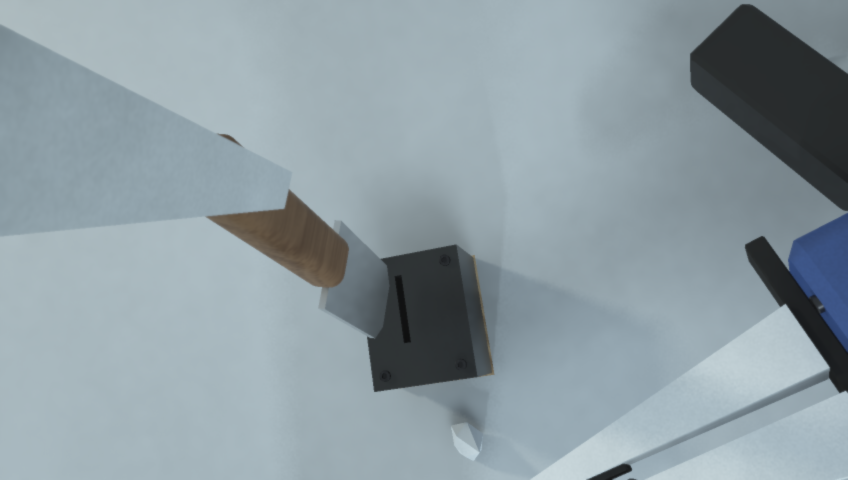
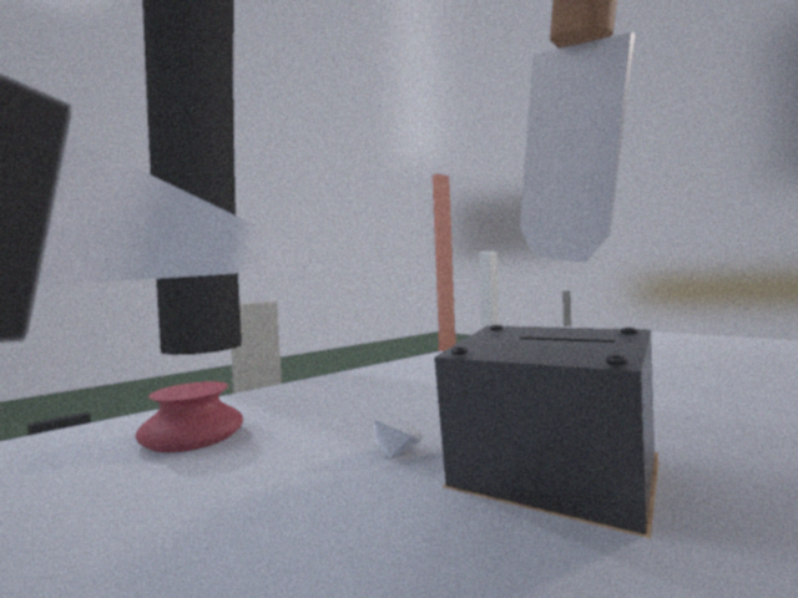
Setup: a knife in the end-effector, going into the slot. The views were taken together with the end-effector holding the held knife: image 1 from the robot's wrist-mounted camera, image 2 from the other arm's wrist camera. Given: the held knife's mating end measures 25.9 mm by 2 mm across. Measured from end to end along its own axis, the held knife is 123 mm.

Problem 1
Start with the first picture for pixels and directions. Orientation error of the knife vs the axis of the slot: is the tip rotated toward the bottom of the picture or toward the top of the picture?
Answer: down
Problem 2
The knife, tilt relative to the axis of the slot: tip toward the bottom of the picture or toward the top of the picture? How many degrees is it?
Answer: 9 degrees down
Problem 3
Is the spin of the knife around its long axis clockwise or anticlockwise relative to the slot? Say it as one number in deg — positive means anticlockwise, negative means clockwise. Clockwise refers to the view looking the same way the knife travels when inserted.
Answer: -15
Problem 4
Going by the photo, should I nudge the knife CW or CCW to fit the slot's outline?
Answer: Nudge it 15° CCW.
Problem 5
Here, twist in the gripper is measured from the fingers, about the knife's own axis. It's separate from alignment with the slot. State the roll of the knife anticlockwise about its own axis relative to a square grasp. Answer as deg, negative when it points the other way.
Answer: 9
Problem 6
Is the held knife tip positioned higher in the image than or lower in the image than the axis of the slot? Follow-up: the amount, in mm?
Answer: 0.3 mm lower
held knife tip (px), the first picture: (384, 306)
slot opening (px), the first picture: (402, 308)
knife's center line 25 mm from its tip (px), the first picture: (363, 289)
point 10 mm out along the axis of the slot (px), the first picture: (395, 307)
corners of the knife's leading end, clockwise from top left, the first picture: (386, 285), (389, 285), (382, 327), (380, 326)
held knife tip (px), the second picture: (559, 259)
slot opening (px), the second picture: (564, 339)
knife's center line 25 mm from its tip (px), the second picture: (568, 168)
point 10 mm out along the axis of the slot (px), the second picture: (562, 306)
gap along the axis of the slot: 23.8 mm
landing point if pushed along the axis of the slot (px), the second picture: (563, 339)
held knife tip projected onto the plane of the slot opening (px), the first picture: (402, 309)
